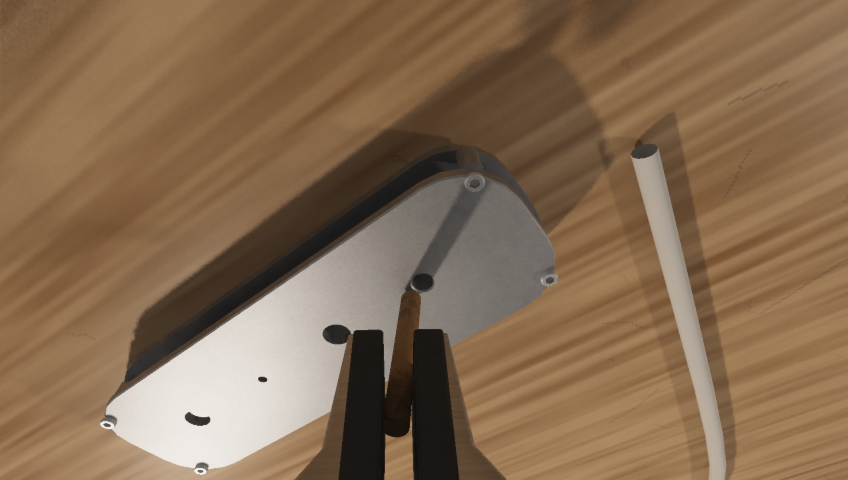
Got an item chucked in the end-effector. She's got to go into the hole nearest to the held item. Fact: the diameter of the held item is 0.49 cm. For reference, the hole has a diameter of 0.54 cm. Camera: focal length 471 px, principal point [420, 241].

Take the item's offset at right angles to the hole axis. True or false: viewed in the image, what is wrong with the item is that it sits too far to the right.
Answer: False

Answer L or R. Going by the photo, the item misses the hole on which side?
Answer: L

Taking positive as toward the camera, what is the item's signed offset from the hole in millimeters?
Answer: -4 mm

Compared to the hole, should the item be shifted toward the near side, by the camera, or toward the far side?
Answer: Toward the near side, 4 mm.

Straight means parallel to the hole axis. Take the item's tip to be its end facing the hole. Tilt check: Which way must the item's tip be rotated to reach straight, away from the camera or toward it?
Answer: The tip must be rotated 8° toward the camera.

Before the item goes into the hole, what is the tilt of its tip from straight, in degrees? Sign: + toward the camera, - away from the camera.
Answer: -8°

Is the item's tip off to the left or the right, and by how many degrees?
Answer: The right, 5°

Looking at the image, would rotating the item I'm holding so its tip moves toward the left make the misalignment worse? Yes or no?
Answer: No

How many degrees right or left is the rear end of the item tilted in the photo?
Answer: 5° left.
